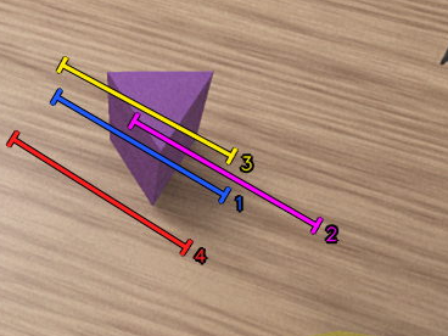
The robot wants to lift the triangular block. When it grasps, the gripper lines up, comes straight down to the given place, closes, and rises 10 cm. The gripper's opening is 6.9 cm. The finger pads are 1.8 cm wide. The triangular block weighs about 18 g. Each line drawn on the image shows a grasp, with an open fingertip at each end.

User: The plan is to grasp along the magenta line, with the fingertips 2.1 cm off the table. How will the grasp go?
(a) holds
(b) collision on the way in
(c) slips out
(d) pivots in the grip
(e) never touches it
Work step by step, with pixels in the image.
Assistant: Open fingertips: [133, 120] and [316, 225]
Way in: a finger hits the triangular block at [123, 97].
Answer: b
